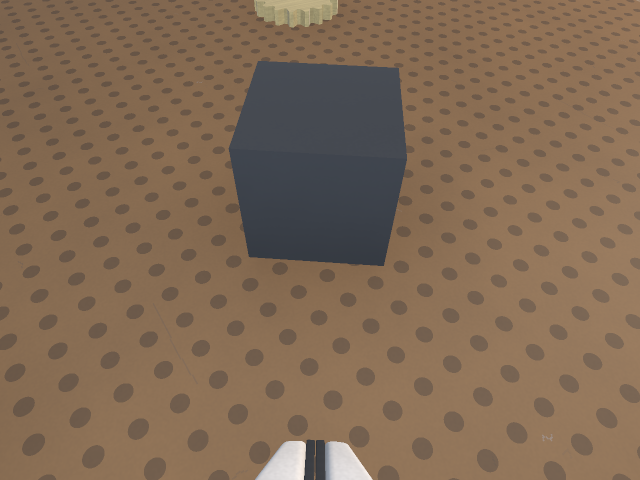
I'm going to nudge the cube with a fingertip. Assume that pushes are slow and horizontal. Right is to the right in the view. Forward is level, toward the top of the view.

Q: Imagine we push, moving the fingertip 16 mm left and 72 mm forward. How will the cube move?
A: It slides, and turns clockwise by about 25° (seen from above).

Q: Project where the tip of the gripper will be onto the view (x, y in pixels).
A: [265, 194]

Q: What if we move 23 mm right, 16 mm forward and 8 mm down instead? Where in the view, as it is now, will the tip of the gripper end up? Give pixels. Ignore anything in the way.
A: [411, 387]
